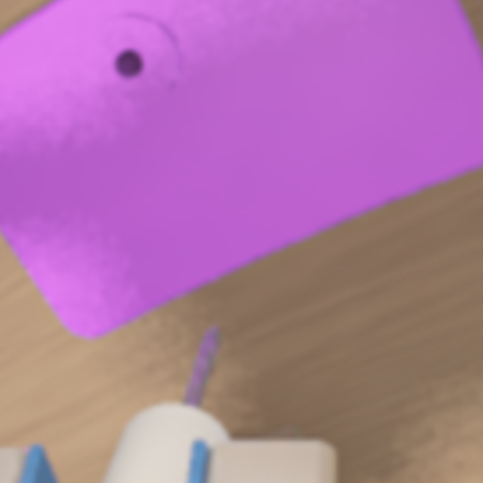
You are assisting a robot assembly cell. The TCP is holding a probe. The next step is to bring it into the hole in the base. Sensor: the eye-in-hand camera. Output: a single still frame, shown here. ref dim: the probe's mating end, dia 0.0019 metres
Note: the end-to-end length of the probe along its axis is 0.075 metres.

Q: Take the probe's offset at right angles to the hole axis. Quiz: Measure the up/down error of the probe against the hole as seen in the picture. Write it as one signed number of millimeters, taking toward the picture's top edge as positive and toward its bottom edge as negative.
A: -25.3 mm
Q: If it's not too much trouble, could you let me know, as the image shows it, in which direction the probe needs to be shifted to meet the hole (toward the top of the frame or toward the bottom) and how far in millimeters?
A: Toward the top of the frame, 25.3 mm
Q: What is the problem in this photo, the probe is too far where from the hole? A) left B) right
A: B
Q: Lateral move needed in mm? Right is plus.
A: -17.9 mm
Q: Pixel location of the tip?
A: [216, 326]
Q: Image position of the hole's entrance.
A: [128, 63]
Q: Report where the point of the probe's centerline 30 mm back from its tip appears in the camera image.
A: [170, 475]
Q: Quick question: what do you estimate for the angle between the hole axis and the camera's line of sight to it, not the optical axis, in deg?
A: 14°
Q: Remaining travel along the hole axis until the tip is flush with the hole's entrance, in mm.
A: Unclear from nearly end-on: about 37 to 52 mm. A look from the side would settle it.
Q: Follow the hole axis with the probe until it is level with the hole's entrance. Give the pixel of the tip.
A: [253, 214]
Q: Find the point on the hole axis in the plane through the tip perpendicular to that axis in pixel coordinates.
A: [32, 116]
